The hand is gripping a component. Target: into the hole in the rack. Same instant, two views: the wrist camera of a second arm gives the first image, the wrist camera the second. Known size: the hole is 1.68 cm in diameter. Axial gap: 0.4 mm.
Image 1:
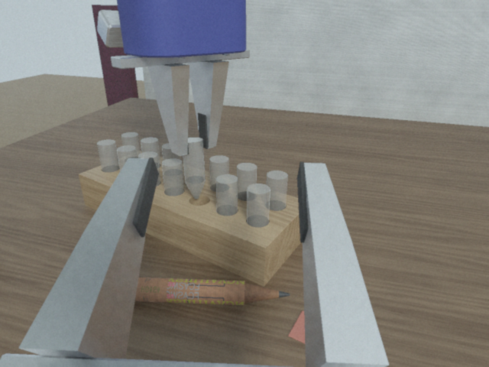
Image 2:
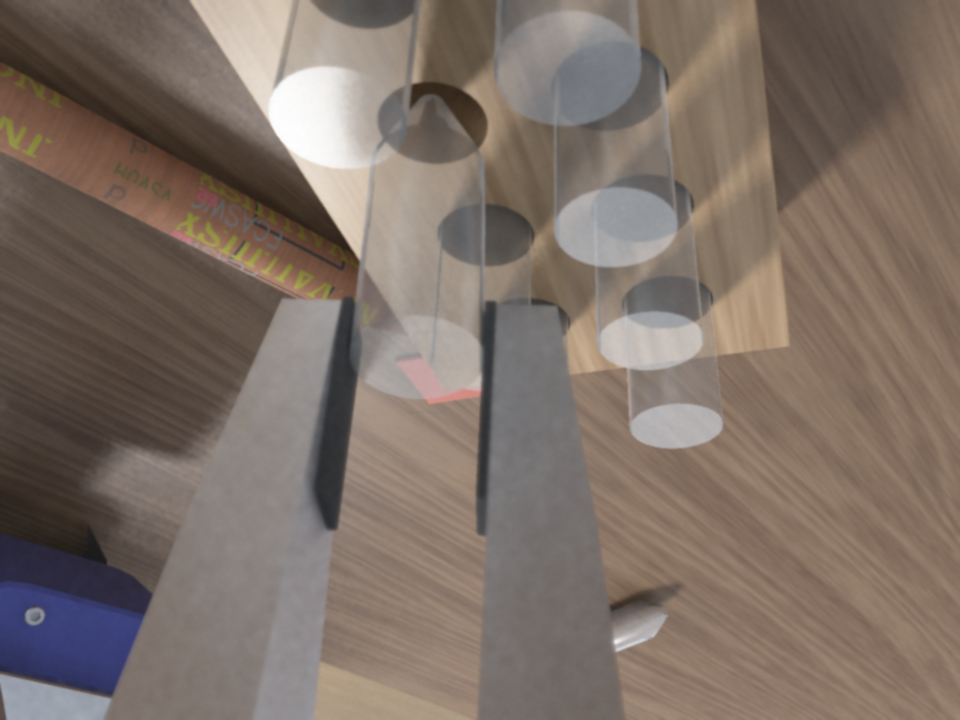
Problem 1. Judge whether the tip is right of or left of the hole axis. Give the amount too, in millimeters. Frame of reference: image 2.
Left, 1 mm
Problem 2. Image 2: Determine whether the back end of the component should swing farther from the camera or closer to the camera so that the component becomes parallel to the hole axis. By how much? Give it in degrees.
Farther, 6°
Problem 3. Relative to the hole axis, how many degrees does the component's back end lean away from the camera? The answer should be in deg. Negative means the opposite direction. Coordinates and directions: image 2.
-6
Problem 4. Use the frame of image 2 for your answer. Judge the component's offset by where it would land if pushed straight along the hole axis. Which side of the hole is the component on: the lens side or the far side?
the lens side
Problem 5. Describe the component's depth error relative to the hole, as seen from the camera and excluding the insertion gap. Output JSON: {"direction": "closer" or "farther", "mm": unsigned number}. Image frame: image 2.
{"direction": "closer", "mm": 4}
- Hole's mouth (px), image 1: [199, 200]
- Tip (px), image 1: [196, 197]
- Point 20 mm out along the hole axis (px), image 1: [198, 177]
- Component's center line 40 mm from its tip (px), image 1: [193, 149]
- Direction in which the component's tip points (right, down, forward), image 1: [0.02, 0.94, 0.35]
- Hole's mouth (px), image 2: [432, 124]
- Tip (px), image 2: [431, 105]
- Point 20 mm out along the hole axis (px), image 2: [423, 226]
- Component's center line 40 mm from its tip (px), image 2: [420, 309]
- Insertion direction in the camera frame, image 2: [0.04, -0.84, 0.54]
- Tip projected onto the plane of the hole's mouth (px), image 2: [431, 103]
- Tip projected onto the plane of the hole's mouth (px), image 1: [196, 198]
